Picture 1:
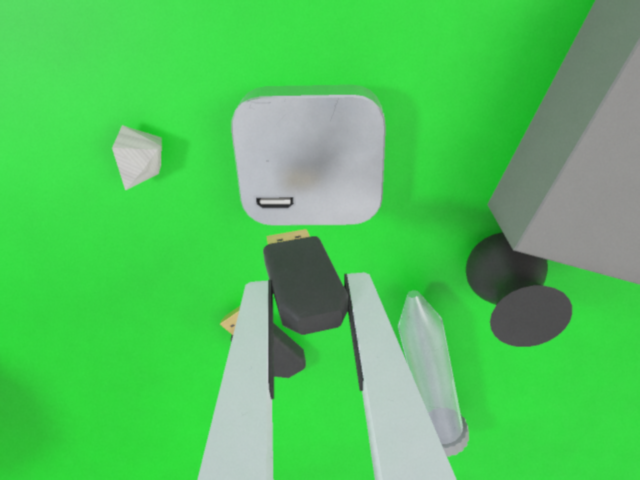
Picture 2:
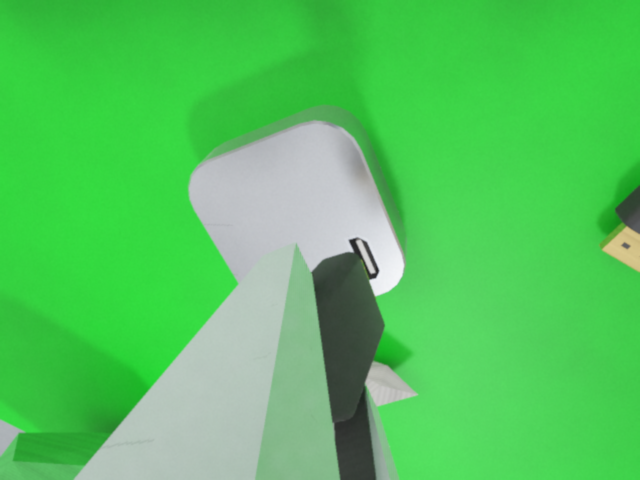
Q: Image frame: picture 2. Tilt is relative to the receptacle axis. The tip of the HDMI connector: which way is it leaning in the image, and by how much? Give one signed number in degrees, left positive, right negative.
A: -7.8°
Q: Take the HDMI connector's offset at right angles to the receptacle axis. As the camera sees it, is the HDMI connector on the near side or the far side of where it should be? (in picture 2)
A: the near side
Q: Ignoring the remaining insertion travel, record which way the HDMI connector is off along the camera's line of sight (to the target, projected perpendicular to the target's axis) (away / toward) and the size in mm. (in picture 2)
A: Toward, 7.0 mm
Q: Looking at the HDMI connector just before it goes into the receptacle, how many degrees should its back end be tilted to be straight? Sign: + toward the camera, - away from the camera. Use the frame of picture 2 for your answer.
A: -14.3°
